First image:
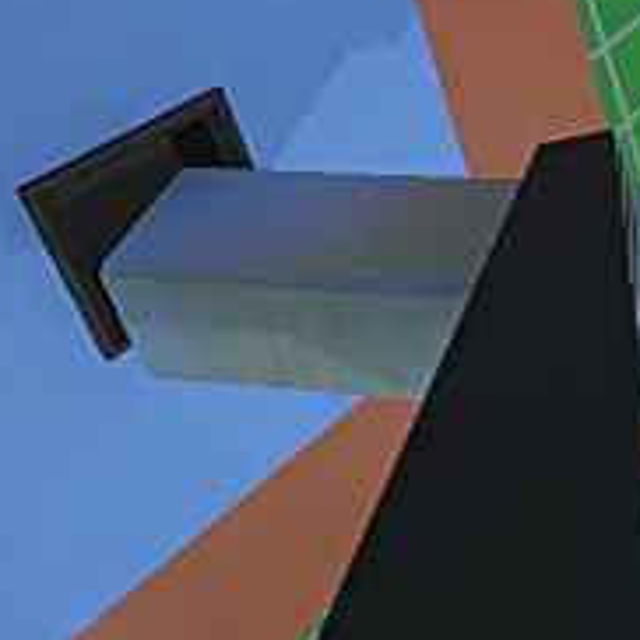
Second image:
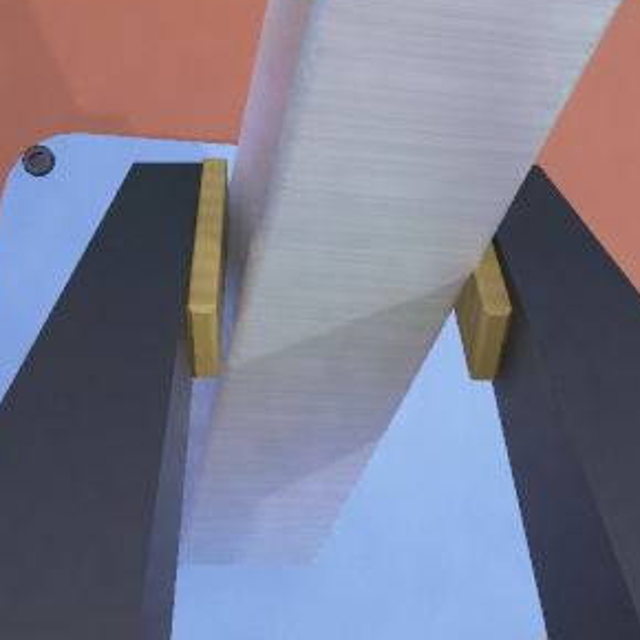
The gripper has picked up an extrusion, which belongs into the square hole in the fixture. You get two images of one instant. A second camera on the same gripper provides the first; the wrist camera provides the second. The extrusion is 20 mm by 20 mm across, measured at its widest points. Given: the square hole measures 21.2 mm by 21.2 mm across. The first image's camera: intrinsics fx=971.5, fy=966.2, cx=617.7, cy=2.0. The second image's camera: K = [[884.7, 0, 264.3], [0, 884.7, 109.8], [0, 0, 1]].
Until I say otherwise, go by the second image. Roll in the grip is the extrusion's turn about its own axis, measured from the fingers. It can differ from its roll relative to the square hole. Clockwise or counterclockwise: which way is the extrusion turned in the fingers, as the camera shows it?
counterclockwise

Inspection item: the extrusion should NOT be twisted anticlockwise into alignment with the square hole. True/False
True

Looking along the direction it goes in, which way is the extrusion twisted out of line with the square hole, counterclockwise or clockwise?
It's twisted 4° counterclockwise out of line.

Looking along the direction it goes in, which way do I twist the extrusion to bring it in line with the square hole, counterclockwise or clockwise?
Twist it 4° clockwise.

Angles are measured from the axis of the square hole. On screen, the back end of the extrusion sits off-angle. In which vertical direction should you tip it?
Down

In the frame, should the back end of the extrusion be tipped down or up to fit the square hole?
down

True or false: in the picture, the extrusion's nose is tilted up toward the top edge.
False

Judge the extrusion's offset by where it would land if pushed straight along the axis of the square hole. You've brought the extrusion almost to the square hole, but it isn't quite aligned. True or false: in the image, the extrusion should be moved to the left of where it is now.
True

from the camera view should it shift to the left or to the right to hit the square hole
to the left

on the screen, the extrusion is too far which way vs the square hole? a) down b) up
a

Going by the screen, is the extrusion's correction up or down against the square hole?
The correction is up on the screen.

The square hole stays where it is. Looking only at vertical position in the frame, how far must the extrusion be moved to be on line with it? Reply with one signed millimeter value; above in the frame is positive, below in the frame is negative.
+4.3 mm

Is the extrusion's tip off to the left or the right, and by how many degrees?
The left, 10°

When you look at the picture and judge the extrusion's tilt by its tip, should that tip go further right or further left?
The tip should go further right.

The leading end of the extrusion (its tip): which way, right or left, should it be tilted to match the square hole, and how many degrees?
Right, 10°
